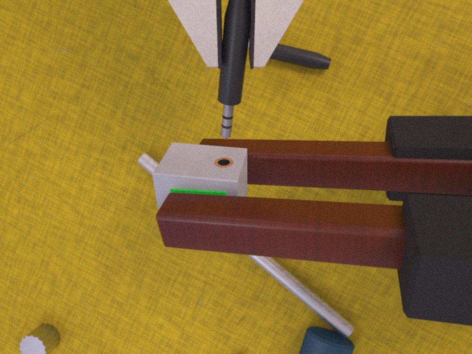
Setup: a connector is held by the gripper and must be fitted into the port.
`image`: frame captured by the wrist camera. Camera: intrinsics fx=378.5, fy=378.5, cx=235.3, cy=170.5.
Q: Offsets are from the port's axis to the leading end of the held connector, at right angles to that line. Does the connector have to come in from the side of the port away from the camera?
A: Yes

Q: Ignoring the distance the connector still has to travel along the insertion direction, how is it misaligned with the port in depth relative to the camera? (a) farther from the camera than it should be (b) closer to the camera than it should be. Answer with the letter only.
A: a

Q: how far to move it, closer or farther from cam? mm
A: closer, 9.7 mm

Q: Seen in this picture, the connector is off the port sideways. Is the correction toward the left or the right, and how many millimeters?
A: Toward the left, 0.9 mm

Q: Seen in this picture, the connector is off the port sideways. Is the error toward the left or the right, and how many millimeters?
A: Toward the right, 0.9 mm

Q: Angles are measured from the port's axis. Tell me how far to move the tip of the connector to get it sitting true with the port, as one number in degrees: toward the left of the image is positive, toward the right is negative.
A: -7°

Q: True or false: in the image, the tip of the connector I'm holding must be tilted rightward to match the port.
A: True

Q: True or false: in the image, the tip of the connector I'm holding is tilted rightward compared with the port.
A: False

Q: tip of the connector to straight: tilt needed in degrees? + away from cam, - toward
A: -4°

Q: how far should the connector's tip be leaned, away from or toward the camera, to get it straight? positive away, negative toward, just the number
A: -4°

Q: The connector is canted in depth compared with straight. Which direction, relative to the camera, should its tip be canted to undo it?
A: Toward the camera
